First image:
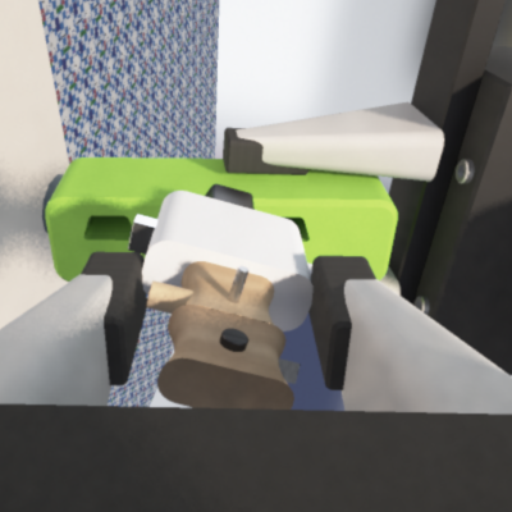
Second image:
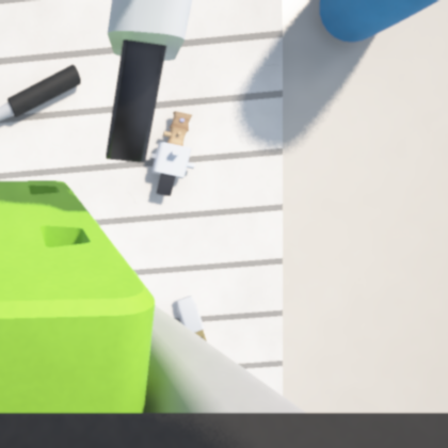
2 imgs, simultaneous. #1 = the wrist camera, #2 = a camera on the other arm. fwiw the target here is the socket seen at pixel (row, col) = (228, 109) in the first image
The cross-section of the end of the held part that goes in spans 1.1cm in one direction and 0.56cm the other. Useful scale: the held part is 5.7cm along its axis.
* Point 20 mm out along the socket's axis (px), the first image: [92, 280]
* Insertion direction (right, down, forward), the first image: [0.00, -0.57, 0.82]
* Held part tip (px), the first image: [229, 201]
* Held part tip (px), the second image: [126, 159]
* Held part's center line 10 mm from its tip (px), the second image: [138, 83]
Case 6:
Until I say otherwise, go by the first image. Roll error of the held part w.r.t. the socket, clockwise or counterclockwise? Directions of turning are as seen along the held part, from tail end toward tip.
Clockwise
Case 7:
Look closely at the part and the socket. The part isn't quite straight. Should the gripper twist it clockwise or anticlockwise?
anticlockwise
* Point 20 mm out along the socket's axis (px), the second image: [44, 76]
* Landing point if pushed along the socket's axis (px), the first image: [228, 183]
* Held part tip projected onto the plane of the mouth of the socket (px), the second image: [122, 215]
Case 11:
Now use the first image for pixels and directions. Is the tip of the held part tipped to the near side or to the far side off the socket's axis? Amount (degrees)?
6 degrees to the far side
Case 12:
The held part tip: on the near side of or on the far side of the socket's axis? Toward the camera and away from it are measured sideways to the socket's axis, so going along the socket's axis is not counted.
Near side
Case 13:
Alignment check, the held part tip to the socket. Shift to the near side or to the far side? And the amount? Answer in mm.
14.5 mm to the far side
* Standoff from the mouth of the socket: 8.1 mm
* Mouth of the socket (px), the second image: [43, 189]
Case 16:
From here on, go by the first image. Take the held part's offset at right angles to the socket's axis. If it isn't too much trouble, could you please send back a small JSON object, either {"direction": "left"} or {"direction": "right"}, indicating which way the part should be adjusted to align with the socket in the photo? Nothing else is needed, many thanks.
{"direction": "left"}
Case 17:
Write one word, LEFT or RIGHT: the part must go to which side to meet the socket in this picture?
LEFT
